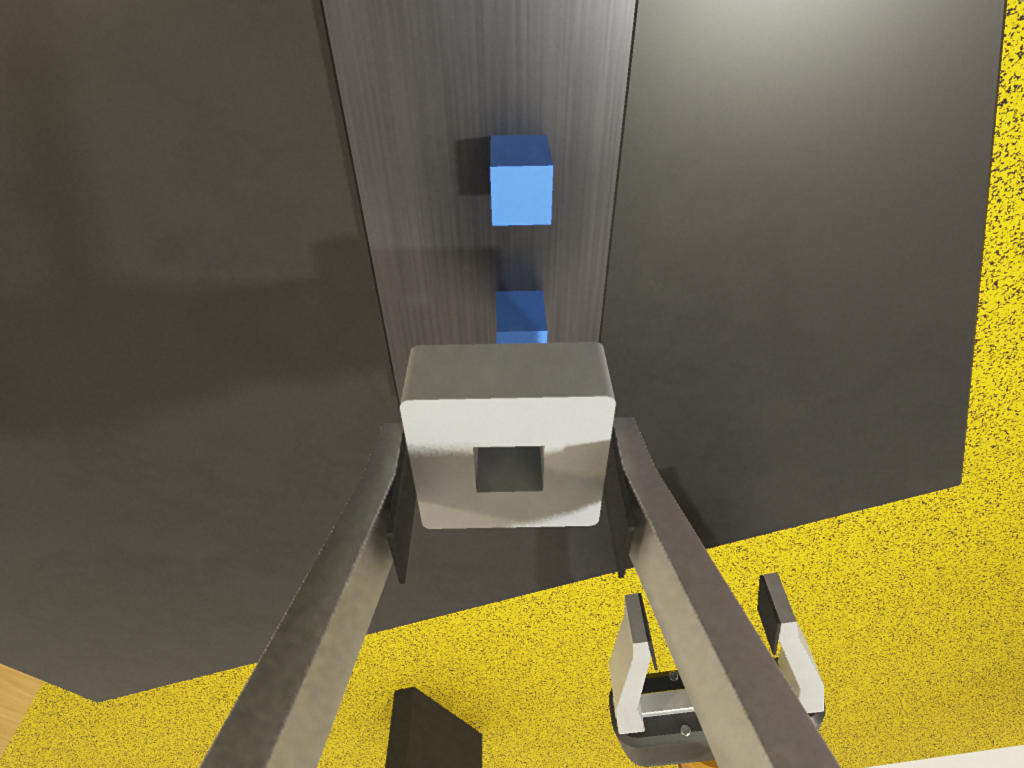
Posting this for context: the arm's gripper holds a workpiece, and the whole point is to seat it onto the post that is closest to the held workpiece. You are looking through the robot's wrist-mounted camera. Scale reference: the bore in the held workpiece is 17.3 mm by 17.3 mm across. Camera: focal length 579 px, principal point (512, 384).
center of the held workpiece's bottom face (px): (508, 413)
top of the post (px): (521, 351)
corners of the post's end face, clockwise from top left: (496, 332), (547, 330), (545, 370), (497, 371)
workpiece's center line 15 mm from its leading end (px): (509, 453)
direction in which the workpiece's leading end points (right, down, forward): [-0.02, -0.66, 0.75]
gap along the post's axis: 0.034 m
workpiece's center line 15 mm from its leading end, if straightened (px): (509, 453)
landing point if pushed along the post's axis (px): (506, 338)

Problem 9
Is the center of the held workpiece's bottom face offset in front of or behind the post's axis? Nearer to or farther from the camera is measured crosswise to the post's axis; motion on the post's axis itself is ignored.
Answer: in front

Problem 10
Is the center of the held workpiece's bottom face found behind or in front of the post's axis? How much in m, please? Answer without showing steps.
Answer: 0.005 m in front
